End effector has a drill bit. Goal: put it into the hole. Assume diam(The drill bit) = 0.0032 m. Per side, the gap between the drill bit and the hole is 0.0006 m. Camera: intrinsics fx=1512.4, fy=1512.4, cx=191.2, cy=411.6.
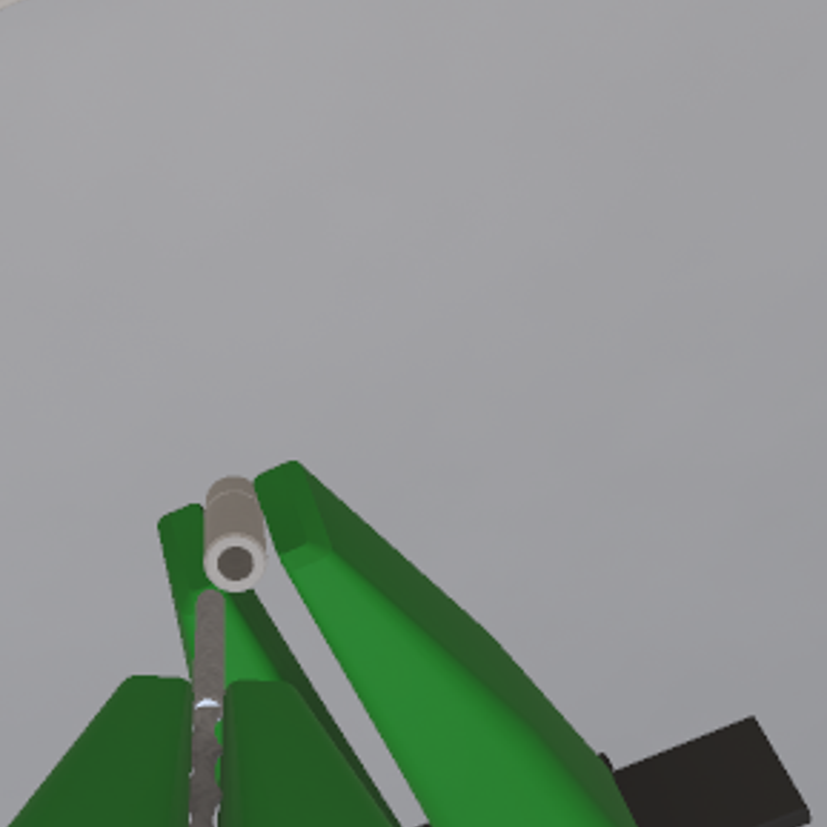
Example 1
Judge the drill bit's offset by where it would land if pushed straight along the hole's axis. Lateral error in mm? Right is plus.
-2.9 mm
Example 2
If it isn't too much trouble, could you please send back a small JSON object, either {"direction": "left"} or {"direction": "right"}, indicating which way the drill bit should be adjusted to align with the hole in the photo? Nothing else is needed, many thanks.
{"direction": "right"}
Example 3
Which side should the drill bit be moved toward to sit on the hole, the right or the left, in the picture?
right
